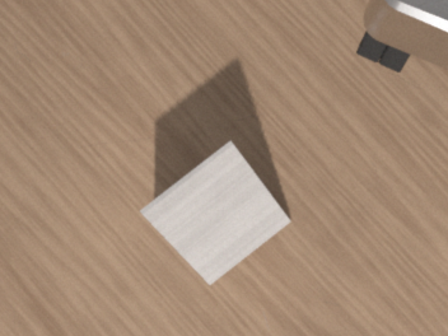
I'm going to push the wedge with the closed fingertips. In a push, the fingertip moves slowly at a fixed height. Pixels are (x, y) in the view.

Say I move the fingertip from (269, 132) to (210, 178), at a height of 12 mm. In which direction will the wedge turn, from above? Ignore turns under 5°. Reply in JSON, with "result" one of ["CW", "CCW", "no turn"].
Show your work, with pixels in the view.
In the view, it goes mostly left.
The center of mass is at (211, 204).
The push's line passes above the center of mass.
Pushing left, above the center of mass, turns it counterclockwise.
Answer: {"result": "CCW"}
